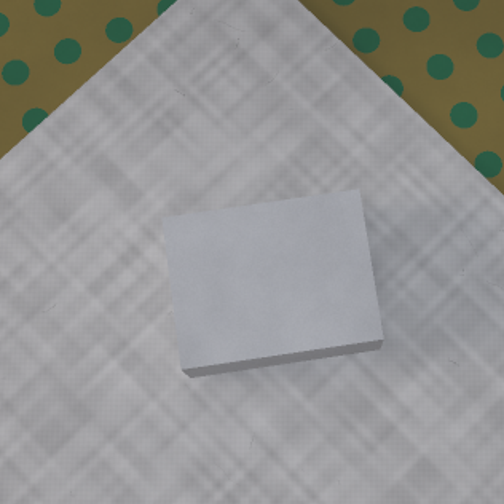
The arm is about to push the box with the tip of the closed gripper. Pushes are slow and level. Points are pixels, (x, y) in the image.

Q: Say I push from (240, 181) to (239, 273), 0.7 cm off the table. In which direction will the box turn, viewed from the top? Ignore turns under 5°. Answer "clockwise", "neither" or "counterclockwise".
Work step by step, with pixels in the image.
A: In the image, it goes mostly down.
The center of mass is at (273, 285). Projected to the push's height, it's at (274, 289).
The push's line passes left of the center of mass.
Pushing down, left of the center of mass, turns it counterclockwise.
Answer: counterclockwise
